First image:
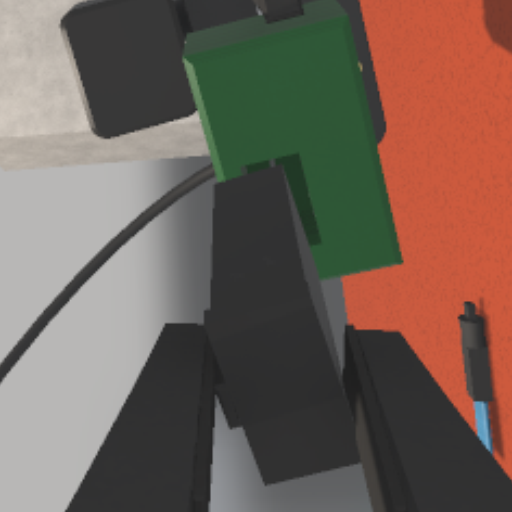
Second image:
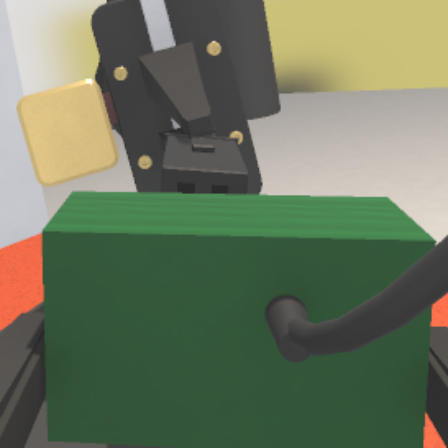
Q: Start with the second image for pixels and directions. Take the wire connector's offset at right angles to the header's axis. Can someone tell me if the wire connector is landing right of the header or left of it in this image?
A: It's landing left of it.
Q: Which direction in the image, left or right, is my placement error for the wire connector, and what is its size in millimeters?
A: Left, 8.1 mm
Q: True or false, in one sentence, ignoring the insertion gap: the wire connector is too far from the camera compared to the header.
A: False, it is not too far from the camera.
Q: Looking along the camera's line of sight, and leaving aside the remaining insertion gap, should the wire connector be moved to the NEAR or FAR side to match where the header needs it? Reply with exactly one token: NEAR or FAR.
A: FAR
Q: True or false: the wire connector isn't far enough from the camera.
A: True
